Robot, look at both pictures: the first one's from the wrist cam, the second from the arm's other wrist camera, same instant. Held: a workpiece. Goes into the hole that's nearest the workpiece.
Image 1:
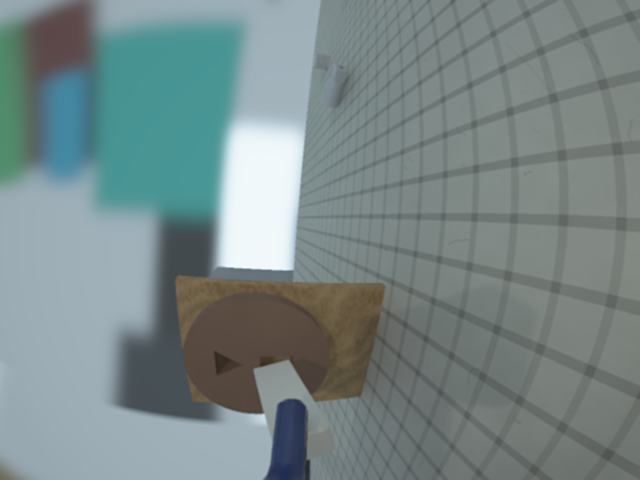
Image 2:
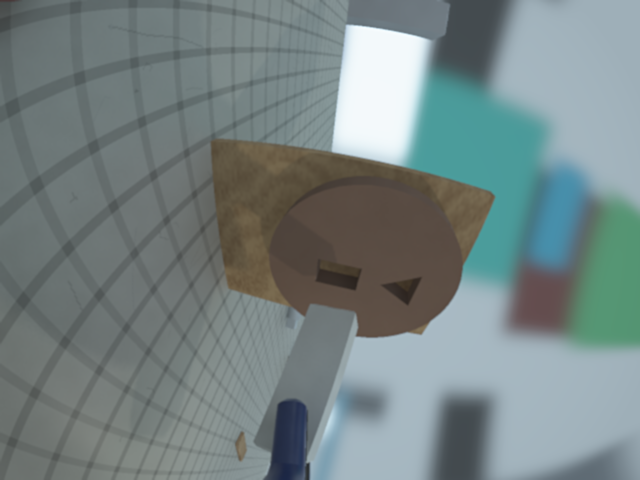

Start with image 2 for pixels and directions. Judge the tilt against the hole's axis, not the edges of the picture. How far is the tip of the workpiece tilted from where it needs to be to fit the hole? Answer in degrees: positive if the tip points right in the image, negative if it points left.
+4.2°
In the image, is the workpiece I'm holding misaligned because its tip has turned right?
Yes
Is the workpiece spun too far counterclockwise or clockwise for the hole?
Counterclockwise
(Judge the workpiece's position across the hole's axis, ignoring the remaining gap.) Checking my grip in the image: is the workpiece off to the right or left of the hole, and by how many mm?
Right, 2.5 mm
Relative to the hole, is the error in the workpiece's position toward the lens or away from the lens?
Away from the lens
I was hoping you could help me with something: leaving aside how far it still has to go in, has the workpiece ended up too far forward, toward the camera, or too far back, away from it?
back
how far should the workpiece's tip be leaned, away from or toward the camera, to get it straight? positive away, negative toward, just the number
+14.3°
